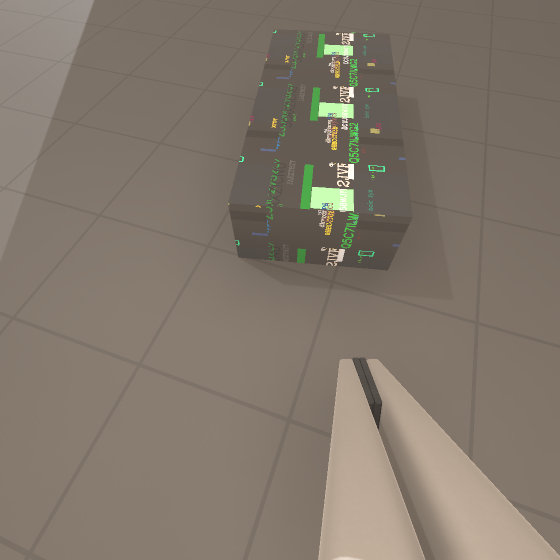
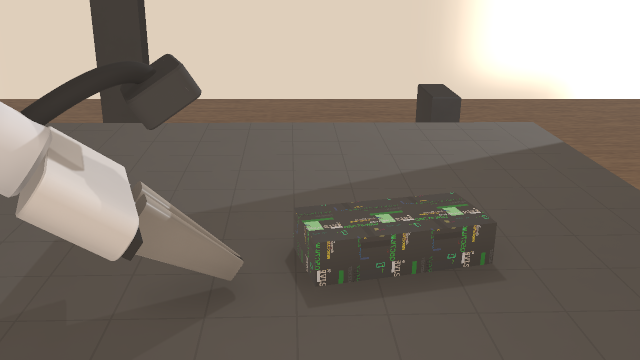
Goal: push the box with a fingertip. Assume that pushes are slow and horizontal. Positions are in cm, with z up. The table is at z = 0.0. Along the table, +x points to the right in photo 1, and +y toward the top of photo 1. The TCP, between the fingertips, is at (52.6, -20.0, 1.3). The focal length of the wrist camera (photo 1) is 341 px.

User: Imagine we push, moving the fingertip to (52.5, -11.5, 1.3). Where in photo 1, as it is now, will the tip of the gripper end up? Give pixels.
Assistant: (331, 193)

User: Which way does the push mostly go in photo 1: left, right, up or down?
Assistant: up

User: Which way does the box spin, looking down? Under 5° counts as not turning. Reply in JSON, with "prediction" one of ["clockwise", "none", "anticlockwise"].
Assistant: {"prediction": "none"}
